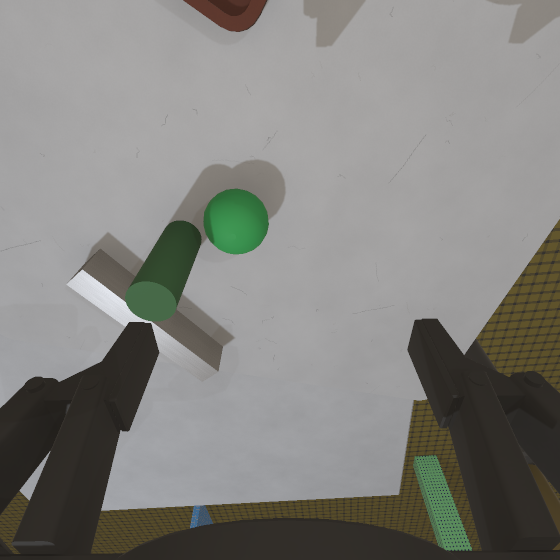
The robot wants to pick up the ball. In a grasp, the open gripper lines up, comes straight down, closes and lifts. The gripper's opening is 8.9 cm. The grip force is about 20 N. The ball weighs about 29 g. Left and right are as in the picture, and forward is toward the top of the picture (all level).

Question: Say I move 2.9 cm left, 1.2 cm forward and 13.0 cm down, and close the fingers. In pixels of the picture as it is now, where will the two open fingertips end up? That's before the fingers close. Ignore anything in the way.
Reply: (165, 183) and (305, 181)

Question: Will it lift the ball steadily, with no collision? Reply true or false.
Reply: false
